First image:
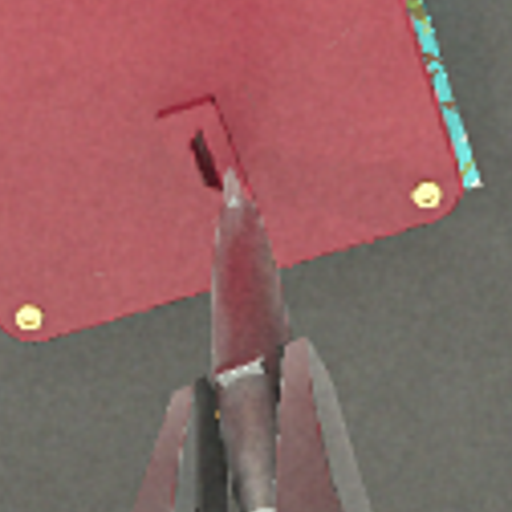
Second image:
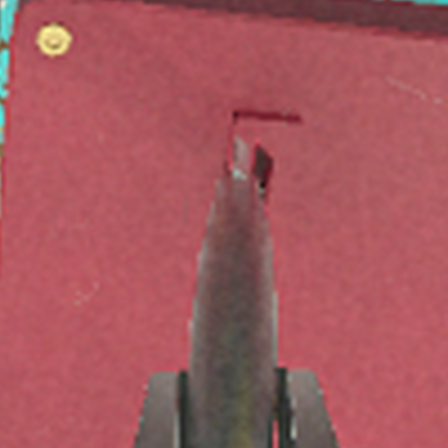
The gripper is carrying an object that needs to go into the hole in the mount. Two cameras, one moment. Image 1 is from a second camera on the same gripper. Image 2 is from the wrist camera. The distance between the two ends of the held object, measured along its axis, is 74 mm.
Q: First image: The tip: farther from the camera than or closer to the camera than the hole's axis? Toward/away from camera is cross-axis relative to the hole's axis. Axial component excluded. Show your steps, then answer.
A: The first image: tip at (237, 195), hole at (205, 164)
The second image: tip at (239, 167), hole at (260, 182)
Let g be the gap along the axis, d the offset away from the first image's camera, and s the offset to the right in the first image
s ≈ 4.5 mm
In the first image it looks 4.3 mm out along the axis: 0.46 g + 0.89 d - 0.02 s = 4.3
In the second image it looks -2.0 mm out along the axis: 0.48 g - 0.76 d - 0.44 s = -2.0
Solving: g = 4.3 mm, d = 2.7 mm
Answer: Farther
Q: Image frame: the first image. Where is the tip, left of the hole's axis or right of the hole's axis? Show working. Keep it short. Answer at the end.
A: Tip at (237, 195), hole at (205, 164)
Gap along the axis ≈ 4.2 mm
Pushed straight in, it lands at (237, 181)
Its miss has a component of 31.8 px right
Scale that way ≈ 7.13 px/mm
Offset = 31.8 / 7.13 = 4.5 mm
Answer: Right
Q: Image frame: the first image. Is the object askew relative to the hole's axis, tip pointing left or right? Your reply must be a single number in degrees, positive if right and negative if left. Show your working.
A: Tip at (237, 195)
50 mm back along its center line: (257, 400)
If it were straight, that would be at (243, 405)
The difference has a component of 14.3 px right
At about 8.78 px/mm, that's 14.3 / 8.78 = 1.6 mm
Its tail end leans asin(1.6 / 50) = 2° that way, so its tip points left
Answer: -2
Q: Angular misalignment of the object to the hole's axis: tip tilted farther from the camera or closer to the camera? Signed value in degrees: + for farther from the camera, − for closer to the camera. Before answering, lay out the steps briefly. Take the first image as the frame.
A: Tip at (237, 195)
50 mm back along its center line: (257, 400)
If it were straight, that would be at (243, 405)
The difference has a component of 5.1 px closer to the camera
At about 7.2 px/mm, that's 5.1 / 7.2 = 0.7 mm
Its tail end leans asin(0.7 / 50) = 1° that way, so its tip points farther from the camera
Answer: 1
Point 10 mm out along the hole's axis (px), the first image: (204, 198)
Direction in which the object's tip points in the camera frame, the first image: [-0.05, -0.47, 0.88]
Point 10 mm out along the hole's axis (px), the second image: (262, 220)
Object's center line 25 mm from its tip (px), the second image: (236, 270)
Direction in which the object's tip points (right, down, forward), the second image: [0.02, -0.48, 0.87]
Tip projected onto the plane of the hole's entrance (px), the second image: (238, 151)
